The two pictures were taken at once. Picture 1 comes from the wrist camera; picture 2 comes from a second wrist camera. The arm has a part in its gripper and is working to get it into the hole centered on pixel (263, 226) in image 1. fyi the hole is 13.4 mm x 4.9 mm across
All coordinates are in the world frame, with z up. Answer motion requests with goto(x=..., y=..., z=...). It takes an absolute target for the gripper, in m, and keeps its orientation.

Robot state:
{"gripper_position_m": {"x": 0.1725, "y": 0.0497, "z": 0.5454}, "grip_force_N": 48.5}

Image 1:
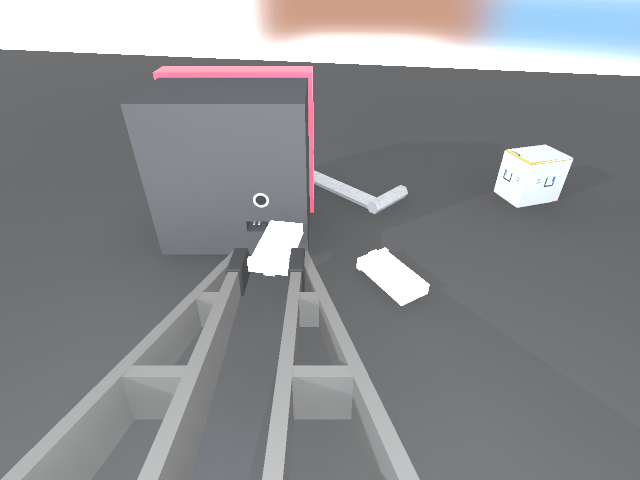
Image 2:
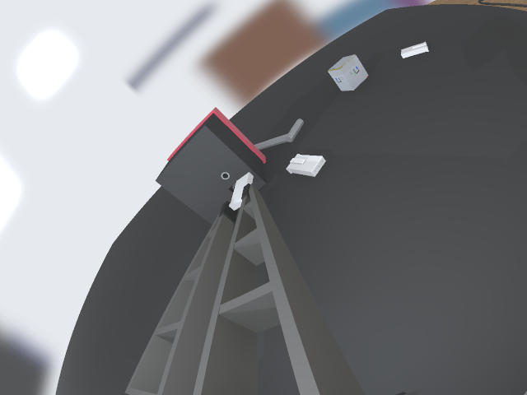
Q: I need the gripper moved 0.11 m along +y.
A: goto(x=0.1725, y=0.1597, z=0.5454)
